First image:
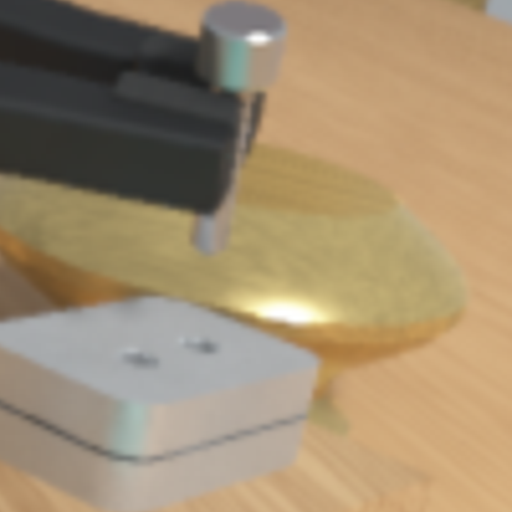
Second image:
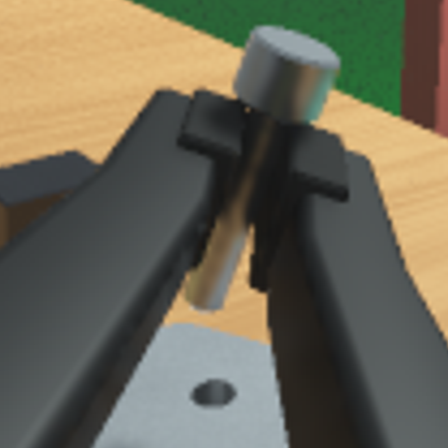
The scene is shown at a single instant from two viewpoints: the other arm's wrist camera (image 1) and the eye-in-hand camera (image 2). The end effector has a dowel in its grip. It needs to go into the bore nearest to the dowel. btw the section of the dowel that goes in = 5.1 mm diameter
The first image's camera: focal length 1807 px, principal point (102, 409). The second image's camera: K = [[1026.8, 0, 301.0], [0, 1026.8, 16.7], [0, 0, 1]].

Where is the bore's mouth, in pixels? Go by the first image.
(200, 345)

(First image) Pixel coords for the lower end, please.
(208, 247)

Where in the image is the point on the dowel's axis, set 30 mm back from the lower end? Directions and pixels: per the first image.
(241, 43)

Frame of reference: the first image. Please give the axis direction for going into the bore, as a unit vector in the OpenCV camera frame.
[-0.18, 0.92, 0.34]

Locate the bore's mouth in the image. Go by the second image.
(212, 393)

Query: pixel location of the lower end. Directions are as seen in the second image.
(200, 304)

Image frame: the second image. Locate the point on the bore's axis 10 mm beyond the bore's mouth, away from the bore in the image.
(212, 319)

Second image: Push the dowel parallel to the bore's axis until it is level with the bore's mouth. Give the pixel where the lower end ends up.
(201, 402)

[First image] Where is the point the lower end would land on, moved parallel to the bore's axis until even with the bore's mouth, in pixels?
(188, 339)

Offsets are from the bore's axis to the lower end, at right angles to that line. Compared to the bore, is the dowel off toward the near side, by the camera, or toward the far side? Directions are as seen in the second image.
Toward the near side, 2 mm.

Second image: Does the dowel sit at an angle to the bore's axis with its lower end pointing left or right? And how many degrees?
left, 18.8 deg
